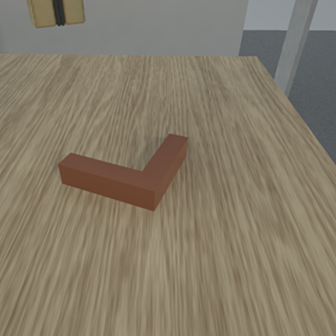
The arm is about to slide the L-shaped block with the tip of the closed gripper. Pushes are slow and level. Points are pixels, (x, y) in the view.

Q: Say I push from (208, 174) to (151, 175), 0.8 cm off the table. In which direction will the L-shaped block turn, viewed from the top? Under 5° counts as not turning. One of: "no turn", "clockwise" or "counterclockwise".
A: no turn
